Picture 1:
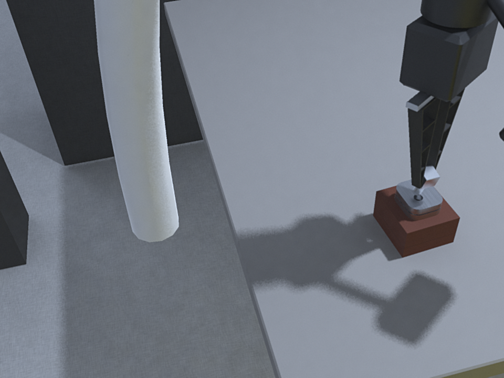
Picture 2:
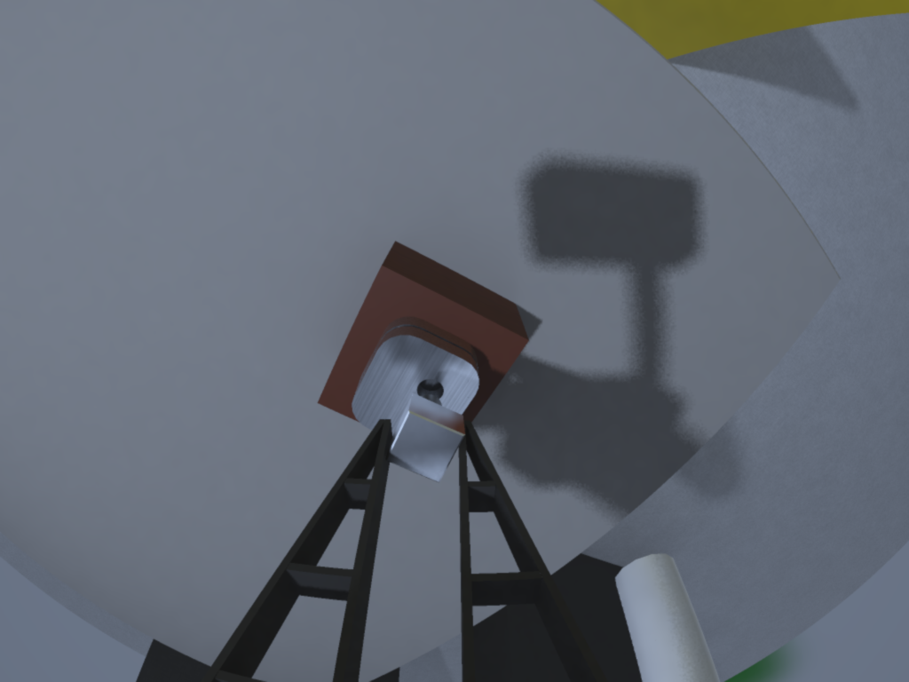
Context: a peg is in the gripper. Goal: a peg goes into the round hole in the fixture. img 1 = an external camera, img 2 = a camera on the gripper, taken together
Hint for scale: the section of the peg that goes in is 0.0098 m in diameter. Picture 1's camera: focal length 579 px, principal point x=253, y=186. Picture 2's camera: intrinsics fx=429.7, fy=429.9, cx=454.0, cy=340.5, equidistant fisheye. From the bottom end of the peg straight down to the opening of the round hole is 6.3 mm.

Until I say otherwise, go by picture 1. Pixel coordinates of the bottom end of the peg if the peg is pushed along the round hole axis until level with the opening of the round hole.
x=415, y=196

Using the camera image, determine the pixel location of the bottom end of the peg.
x=416, y=191

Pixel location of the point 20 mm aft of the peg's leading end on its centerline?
x=423, y=181

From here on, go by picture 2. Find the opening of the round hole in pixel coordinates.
x=430, y=390

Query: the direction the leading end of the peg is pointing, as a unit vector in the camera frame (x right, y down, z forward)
[-0.02, -0.19, 0.98]

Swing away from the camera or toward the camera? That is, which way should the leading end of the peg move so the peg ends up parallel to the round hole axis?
toward

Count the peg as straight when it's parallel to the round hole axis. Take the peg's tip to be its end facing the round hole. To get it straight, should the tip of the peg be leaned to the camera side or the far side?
Lean it 15.4° to the camera side.

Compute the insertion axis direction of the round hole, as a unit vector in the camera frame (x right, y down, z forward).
[0.00, -0.44, 0.90]

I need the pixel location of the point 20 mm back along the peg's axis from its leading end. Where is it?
x=426, y=427

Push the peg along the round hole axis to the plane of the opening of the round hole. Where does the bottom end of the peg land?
x=429, y=397

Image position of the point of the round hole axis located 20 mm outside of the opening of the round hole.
x=427, y=422

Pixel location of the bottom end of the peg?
x=428, y=406

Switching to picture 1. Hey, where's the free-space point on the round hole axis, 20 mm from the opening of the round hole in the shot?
x=420, y=184

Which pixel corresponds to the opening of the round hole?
x=418, y=197

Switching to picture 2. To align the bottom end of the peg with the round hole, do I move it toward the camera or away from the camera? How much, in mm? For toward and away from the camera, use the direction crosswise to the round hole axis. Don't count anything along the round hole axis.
3.2 mm toward

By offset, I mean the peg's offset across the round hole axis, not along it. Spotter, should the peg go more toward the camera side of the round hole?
Yes

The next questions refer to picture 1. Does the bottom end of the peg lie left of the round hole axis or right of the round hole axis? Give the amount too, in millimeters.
2.8 mm left

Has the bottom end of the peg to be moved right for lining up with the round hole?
yes
